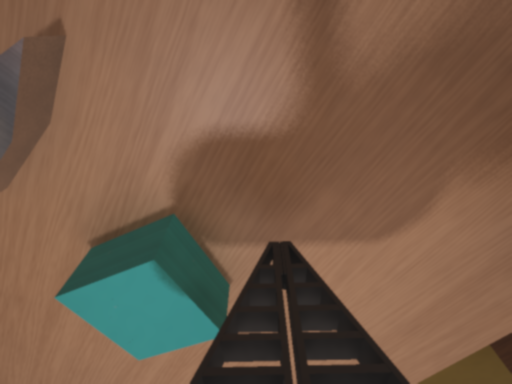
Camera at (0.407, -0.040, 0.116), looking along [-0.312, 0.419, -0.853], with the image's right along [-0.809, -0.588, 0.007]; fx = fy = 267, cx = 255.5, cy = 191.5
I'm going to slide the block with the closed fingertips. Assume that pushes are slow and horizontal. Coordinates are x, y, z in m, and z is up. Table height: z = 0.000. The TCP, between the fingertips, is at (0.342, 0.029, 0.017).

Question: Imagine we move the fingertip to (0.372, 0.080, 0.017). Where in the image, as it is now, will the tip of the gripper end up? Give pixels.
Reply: (178, 282)

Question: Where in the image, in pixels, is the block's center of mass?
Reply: (155, 290)

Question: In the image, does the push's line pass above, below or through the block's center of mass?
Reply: Through it

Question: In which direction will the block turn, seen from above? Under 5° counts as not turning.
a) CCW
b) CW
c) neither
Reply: c
